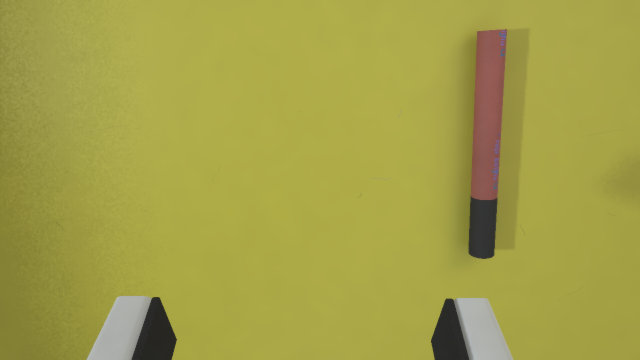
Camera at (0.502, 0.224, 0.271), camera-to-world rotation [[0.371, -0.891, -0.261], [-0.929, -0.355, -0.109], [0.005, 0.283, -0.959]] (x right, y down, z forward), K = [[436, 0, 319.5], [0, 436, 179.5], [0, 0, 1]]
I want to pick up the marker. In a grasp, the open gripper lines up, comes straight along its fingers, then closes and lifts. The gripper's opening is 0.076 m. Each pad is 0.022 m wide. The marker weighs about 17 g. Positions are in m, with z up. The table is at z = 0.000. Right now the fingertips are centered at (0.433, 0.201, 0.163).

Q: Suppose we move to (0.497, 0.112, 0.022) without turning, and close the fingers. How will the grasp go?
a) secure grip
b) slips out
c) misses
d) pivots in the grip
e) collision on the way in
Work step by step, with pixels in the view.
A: Open fingertips: (428, 135) and (559, 136)
Their height above the table: 0.022 m
Way in: clear.
Between the pads: nothing. They close 0.002 m short of it.
Answer: c
